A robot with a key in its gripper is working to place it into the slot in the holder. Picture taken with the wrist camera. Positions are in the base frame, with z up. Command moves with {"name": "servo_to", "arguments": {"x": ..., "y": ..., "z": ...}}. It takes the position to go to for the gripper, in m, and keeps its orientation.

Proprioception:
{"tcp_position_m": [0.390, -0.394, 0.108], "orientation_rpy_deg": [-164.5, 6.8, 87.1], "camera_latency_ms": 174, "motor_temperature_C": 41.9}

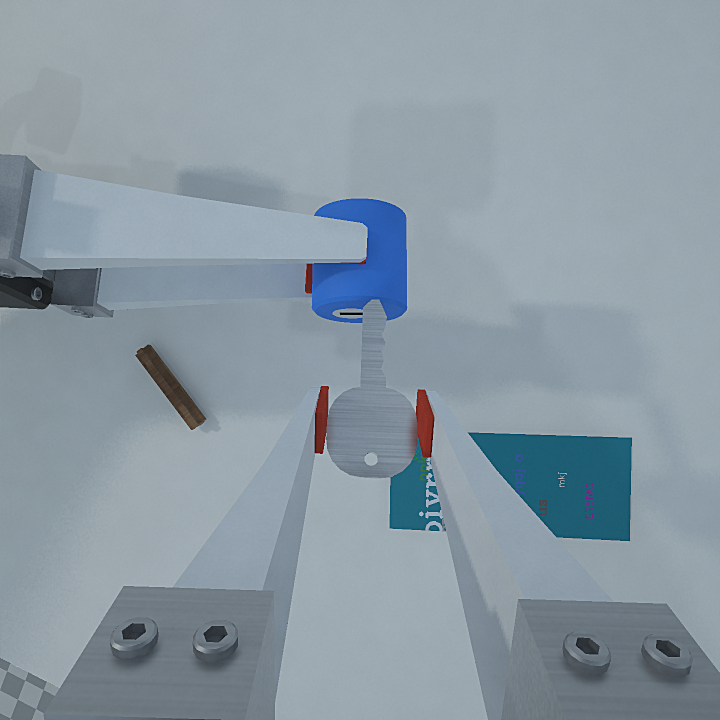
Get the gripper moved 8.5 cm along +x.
{"name": "servo_to", "arguments": {"x": 0.475, "y": -0.394, "z": 0.108}}
